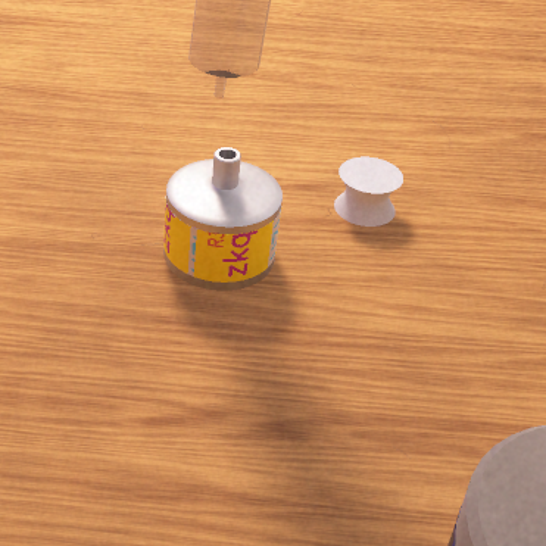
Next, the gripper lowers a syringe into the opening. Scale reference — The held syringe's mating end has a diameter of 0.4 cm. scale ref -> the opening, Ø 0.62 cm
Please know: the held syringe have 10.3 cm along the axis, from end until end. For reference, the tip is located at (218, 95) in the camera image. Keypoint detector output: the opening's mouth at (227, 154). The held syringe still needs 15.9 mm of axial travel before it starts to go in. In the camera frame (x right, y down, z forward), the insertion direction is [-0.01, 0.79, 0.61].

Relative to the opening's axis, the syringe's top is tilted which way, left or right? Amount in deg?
right, 4°
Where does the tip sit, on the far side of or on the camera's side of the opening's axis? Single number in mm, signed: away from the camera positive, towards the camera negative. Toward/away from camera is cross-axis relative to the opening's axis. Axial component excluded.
11.5
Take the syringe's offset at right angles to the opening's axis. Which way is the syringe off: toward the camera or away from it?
Away from the camera, 11.5 mm.
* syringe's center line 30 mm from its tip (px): (231, 15)
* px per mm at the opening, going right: 2.9
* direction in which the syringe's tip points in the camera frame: [-0.07, 0.79, 0.61]
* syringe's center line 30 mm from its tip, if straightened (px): (225, 15)
